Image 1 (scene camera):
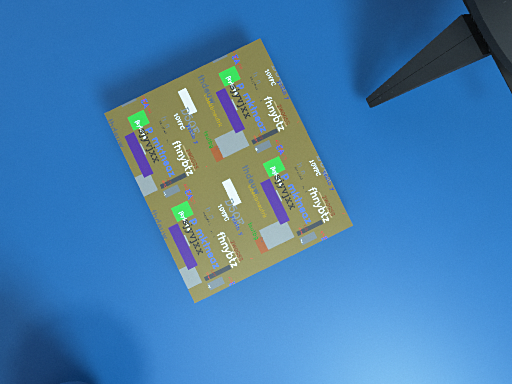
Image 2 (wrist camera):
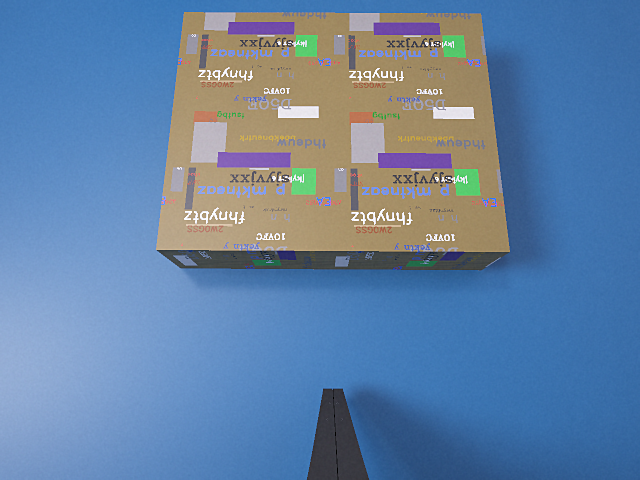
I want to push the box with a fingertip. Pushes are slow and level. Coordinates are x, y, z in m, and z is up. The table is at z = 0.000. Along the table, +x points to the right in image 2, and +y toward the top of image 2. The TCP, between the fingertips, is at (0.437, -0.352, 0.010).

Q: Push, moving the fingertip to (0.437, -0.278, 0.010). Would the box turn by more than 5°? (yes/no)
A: no
